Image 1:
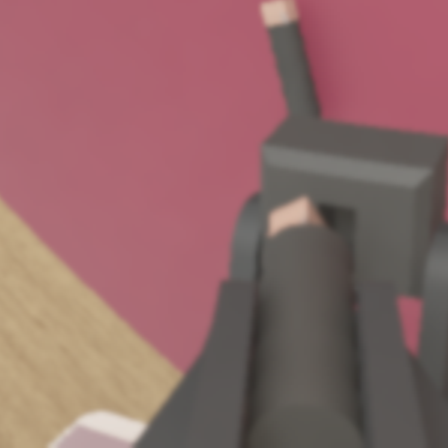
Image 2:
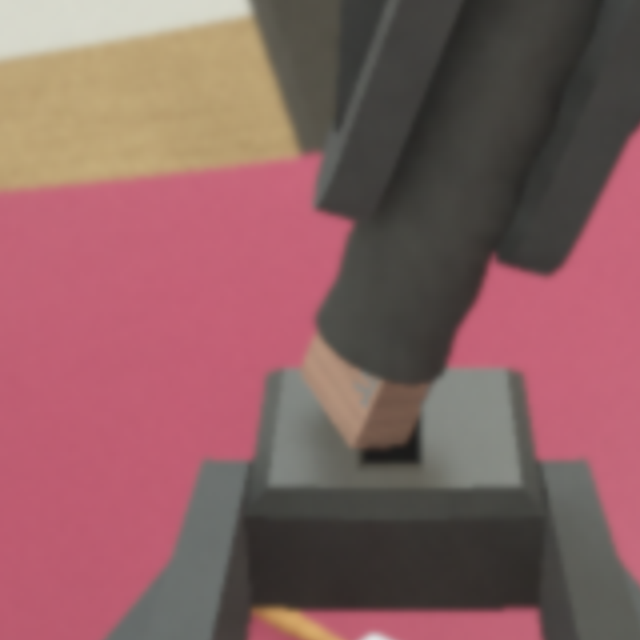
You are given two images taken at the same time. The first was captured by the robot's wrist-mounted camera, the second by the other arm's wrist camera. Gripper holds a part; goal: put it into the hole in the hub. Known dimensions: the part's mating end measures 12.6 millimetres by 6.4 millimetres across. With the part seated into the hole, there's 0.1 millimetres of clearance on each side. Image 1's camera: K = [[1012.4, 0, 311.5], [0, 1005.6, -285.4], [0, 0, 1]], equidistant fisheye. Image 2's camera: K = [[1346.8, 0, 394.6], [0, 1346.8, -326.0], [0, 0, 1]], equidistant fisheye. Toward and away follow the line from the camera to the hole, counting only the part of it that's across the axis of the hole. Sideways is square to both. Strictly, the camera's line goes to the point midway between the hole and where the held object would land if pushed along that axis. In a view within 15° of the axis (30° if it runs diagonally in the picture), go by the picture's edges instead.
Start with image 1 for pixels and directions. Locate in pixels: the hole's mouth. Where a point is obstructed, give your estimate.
[336, 237]

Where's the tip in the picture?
[307, 231]

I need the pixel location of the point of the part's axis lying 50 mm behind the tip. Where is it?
[306, 429]

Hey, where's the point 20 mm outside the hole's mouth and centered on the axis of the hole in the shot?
[293, 300]

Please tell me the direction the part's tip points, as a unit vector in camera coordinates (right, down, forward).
[0.00, -0.02, 1.00]

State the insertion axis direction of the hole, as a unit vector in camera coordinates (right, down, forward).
[0.33, -0.02, 0.94]

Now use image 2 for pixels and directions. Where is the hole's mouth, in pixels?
[390, 432]

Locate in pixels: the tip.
[350, 409]

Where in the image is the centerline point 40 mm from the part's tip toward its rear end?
[488, 84]

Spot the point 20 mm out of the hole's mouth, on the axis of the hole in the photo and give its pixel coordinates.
[390, 274]

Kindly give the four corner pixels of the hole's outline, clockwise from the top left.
[360, 397], [421, 397], [424, 470], [357, 469]

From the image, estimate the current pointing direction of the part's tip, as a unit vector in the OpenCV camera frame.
[-0.33, 0.94, 0.09]

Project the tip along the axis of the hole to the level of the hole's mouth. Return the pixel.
[350, 423]

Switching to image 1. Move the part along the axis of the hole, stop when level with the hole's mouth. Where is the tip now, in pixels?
[312, 225]

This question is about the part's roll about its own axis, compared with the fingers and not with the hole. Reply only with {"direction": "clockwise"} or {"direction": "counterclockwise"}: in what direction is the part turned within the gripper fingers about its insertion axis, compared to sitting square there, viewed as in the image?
{"direction": "counterclockwise"}

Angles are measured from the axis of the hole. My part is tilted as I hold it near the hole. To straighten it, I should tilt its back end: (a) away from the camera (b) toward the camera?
a

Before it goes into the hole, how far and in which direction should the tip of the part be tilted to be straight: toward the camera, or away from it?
9.6° toward the camera

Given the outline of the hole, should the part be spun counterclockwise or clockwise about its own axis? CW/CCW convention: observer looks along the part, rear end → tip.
clockwise

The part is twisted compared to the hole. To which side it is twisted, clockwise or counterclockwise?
Counterclockwise

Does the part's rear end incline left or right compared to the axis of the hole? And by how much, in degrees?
right, 17.0°

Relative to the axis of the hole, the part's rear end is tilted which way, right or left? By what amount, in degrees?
right, 17.0°

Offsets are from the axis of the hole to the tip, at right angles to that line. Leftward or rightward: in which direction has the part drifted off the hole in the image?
Leftward

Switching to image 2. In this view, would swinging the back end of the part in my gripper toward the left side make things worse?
No
